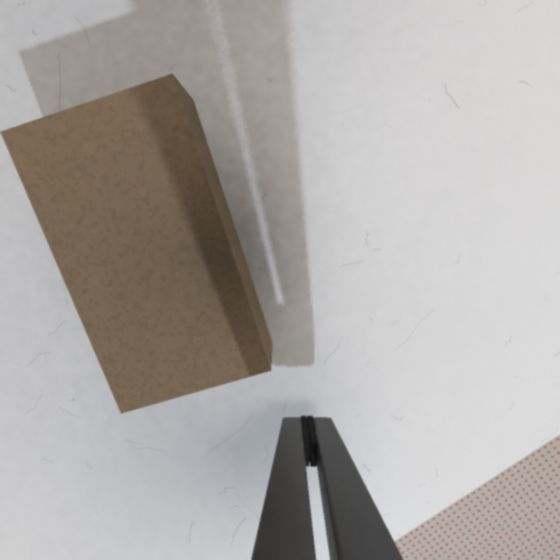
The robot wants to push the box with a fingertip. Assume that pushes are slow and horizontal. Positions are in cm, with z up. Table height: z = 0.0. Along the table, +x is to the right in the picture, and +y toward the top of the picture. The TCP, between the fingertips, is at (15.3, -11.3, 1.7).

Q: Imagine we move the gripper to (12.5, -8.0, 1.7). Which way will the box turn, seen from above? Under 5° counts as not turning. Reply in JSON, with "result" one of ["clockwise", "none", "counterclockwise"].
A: {"result": "none"}
